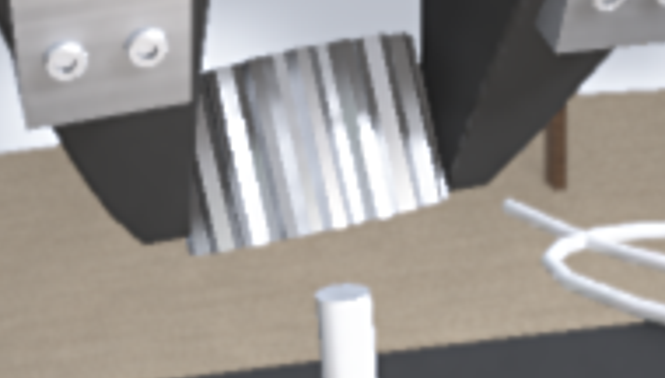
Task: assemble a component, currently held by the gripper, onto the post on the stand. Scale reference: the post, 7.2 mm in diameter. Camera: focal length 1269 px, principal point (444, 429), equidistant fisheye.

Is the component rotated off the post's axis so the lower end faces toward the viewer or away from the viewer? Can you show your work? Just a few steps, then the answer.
If it were straight, the component would be seen about 74° from end-on
It's seen about 87° from end-on
Its tail end leans 87 - 74 = 13° away from the viewer, so its lower end points toward the viewer
Answer: Toward

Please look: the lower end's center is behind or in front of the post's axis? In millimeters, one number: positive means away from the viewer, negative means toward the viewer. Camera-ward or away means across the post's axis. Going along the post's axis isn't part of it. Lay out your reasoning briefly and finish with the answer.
Lower end at (318, 225), post at (342, 293)
Gap along the axis ≈ 7.5 mm
Pushed straight on, it lands at (322, 277)
Its miss has a component of 17.3 px away from the viewer
Scale that way ≈ 2.4 px/mm
Offset = 17.3 / 2.4 = 7.2 mm
Answer: 7.2

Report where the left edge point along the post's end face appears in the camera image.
(315, 295)

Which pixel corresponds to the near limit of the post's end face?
(343, 302)

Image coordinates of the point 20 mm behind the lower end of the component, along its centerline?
(286, 81)

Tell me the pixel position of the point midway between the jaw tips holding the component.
(307, 189)

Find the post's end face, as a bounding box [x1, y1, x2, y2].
[315, 284, 369, 302]

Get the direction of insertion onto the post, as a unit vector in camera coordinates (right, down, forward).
[0.04, 0.90, 0.43]

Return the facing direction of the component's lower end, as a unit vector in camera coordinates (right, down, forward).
[0.21, 0.95, 0.22]

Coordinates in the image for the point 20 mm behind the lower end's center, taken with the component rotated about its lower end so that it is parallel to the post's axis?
(307, 80)
